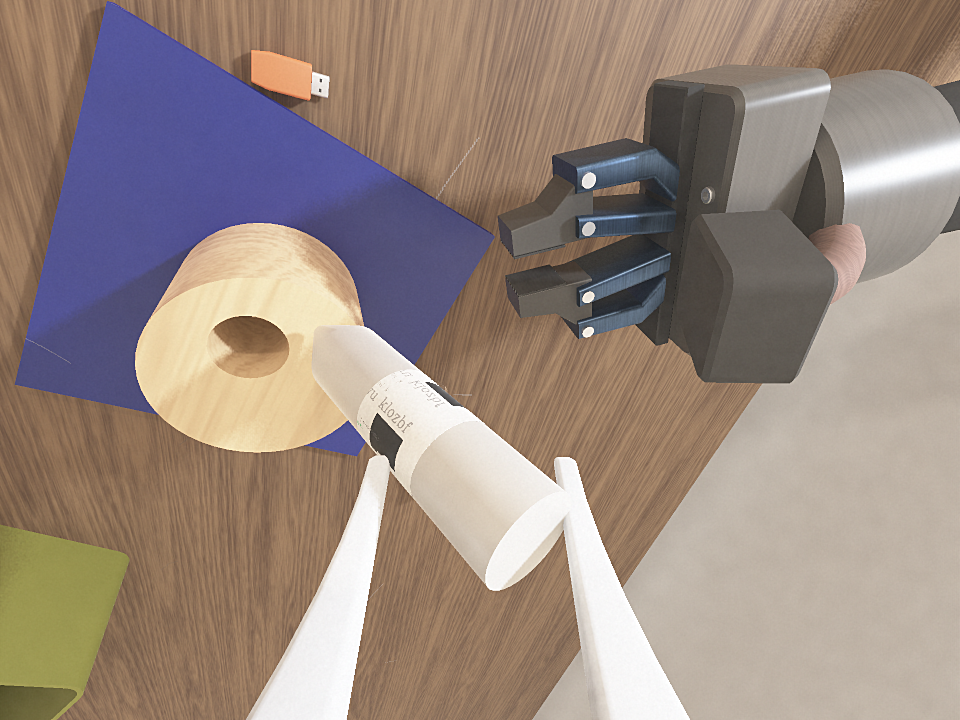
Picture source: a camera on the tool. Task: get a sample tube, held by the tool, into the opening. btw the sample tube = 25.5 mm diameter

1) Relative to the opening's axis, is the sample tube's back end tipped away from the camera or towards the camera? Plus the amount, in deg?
7° towards
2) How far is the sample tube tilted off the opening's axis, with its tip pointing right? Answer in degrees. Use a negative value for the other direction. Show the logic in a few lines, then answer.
Tip at [321, 332]
50 mm back along its center line: [388, 398]
If it were straight, that would be at [326, 419]
The difference has a component of 59.6 px right
At about 3.48 px/mm, that's 59.6 / 3.48 = 17.1 mm
Its back end leans asin(17.1 / 50) = 20° that way, so its tip points left
=> -20
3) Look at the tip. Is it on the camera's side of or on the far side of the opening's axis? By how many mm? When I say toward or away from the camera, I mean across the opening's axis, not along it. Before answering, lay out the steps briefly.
Tip at [321, 332], opening at [249, 348]
Gap along the axis ≈ 8.4 mm
Pushed straight in, it lands at [321, 322]
Its miss has a component of 32.0 px towards the camera
Scale that way ≈ 2.23 px/mm
Offset = 32.0 / 2.23 = 14.3 mm
=> 14.3 mm to the camera's side
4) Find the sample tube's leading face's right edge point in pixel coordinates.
[330, 332]
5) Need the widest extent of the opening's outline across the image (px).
83
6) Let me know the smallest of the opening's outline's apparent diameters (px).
62
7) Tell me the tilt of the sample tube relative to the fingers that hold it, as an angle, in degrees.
40
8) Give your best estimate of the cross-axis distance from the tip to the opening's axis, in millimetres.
28.5
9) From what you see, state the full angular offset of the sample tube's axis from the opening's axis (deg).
21
